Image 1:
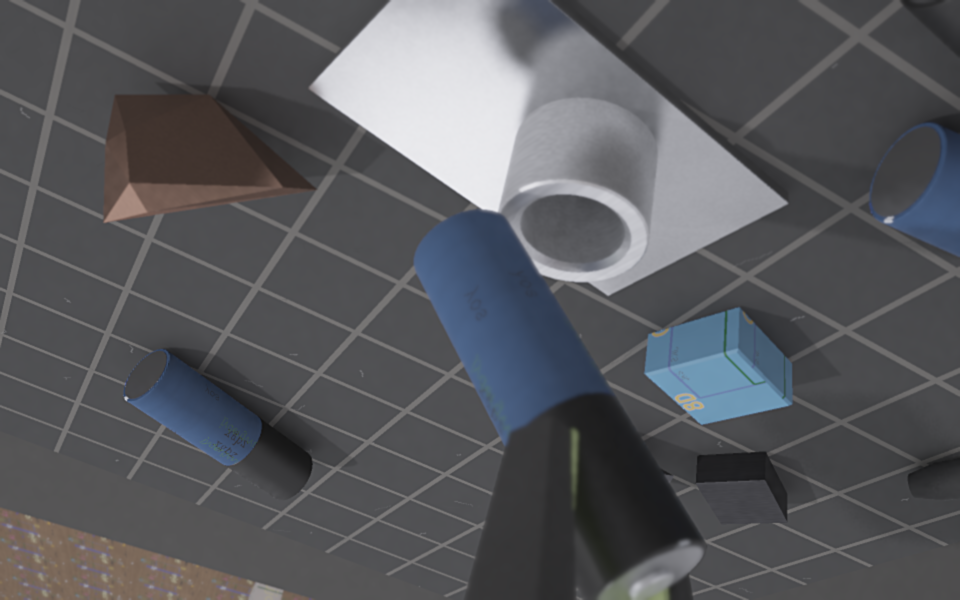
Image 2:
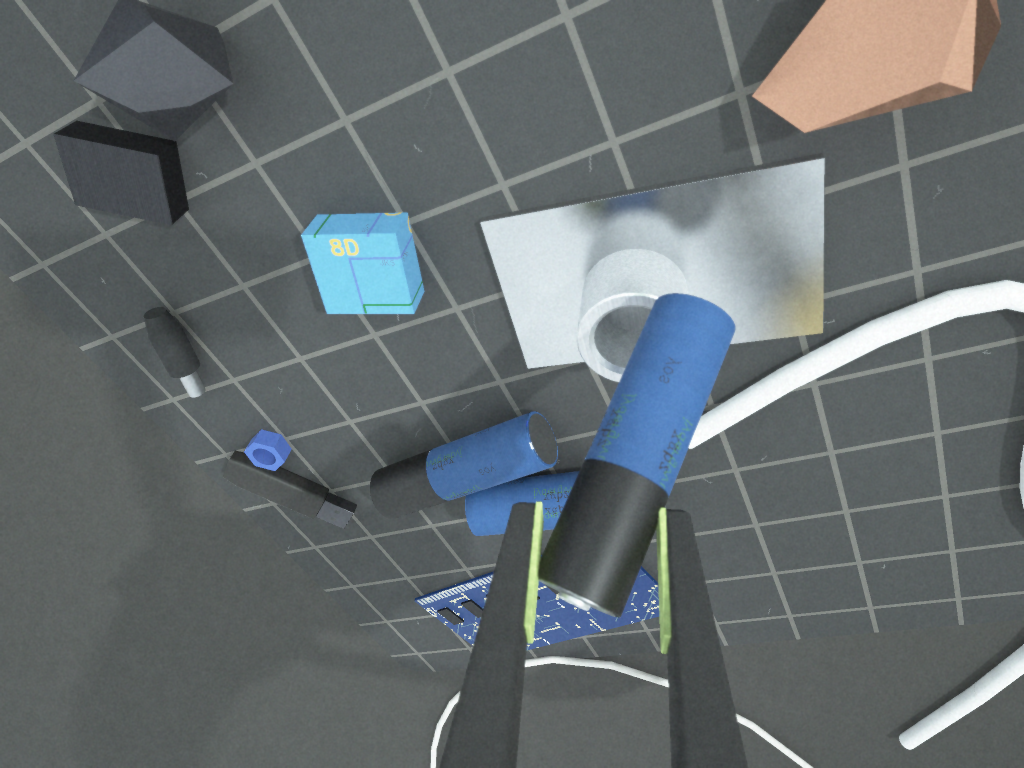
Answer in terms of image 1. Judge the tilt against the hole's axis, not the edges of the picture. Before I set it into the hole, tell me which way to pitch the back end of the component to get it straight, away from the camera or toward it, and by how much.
Away from the camera by 5.7°

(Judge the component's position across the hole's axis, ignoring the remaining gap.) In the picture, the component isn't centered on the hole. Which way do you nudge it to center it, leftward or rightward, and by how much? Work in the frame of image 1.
Rightward, 18.3 mm

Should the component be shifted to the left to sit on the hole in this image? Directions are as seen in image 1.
No

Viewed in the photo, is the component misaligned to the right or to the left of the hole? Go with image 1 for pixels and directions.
Left

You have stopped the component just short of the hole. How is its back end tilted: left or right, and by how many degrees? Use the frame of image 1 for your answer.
Right, 33.9°

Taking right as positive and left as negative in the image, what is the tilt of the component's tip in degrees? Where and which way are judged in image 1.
-33.9°
